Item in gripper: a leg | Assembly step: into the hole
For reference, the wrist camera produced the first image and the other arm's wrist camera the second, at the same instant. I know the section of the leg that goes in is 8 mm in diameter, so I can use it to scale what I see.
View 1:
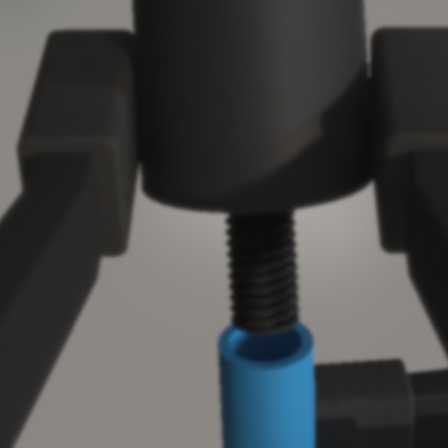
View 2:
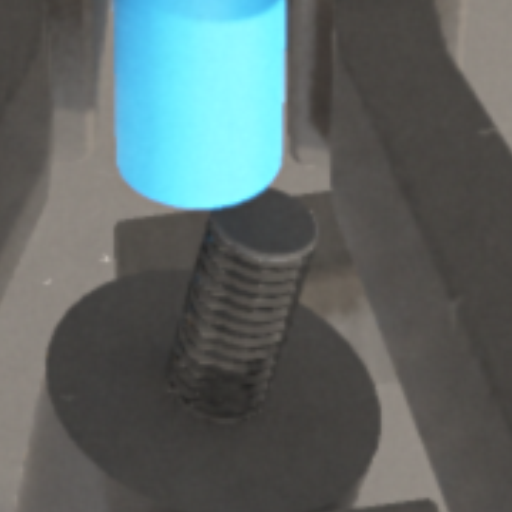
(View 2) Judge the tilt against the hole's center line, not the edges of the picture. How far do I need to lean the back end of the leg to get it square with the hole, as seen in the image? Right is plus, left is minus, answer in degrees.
12°

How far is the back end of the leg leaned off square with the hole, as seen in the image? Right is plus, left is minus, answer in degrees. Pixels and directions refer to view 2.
-12°
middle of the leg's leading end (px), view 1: [265, 322]
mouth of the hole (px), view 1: [265, 341]
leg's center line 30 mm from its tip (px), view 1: [251, 61]
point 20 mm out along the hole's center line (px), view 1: [261, 191]
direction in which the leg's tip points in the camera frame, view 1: [0.05, 0.97, 0.24]
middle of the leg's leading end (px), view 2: [266, 219]
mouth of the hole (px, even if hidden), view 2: [198, 155]
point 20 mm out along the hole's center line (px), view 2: [198, 369]
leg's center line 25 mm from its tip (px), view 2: [191, 463]
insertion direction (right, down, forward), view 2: [0.01, -0.84, -0.55]
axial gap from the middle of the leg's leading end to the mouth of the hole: 5.8 mm
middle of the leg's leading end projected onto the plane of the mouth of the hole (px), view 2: [267, 154]
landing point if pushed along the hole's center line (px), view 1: [266, 365]
